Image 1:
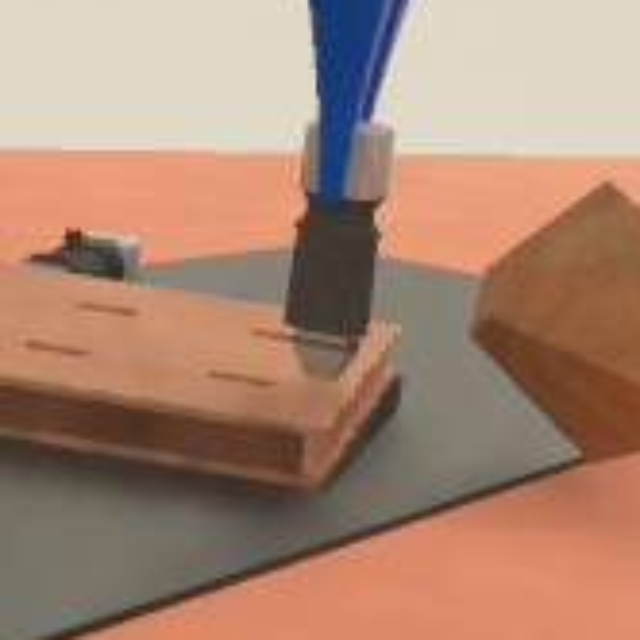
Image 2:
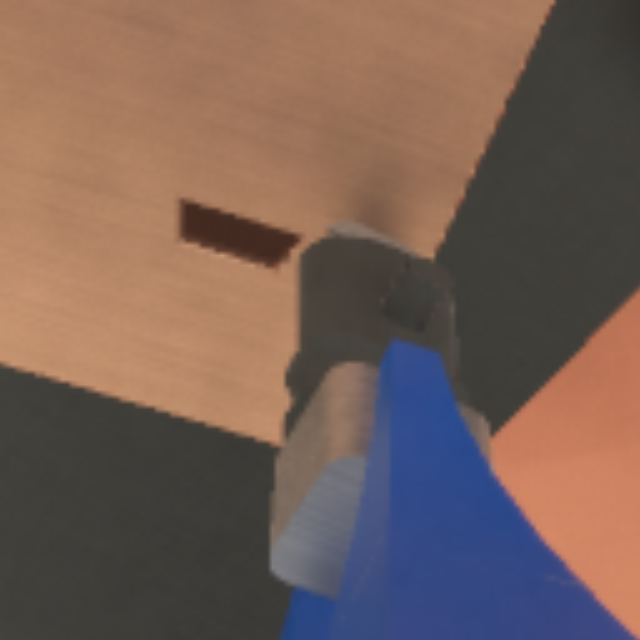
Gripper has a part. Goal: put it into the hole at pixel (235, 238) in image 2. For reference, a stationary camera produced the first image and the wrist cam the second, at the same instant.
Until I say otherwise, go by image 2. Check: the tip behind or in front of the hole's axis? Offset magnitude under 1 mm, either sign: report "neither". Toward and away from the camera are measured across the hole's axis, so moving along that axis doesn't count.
in front
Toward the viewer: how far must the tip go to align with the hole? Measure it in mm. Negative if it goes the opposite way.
-1.8
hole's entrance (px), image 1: (241, 379)
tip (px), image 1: (319, 377)
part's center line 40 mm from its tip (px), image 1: (339, 217)
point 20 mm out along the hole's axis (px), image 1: (251, 299)
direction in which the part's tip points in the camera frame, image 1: [-0.11, 0.95, 0.30]
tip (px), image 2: (375, 241)
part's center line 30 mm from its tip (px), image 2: (379, 362)
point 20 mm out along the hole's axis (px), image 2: (223, 313)
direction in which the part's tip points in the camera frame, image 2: [0.01, -0.62, 0.78]
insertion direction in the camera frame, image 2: [0.01, -0.62, 0.78]
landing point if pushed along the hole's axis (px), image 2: (375, 235)
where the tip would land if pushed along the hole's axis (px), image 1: (318, 384)
